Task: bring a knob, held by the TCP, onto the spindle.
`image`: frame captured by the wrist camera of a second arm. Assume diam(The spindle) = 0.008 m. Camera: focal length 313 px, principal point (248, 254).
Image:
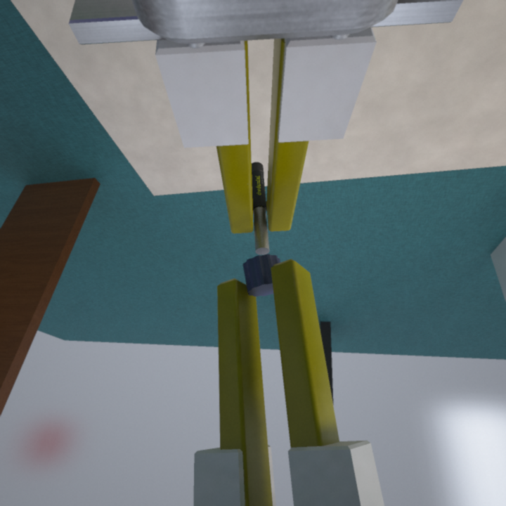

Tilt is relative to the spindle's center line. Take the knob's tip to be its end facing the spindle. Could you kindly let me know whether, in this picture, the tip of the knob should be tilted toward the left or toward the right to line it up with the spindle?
The tip should be tilted toward the right.

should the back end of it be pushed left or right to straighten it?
left

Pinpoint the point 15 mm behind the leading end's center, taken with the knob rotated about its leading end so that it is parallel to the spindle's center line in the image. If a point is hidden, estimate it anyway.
(262, 287)

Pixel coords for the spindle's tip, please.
(262, 251)

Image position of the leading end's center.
(261, 262)

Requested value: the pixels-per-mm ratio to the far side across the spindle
0.9

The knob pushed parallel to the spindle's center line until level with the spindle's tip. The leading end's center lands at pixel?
(260, 250)

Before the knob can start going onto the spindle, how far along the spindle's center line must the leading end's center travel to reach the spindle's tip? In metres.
0.0077 m

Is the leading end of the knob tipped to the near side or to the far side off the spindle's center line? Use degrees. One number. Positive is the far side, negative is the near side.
-7

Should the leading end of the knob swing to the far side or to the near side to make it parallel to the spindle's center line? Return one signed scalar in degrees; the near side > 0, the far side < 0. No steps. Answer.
-7

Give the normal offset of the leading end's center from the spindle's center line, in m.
0.0016 m
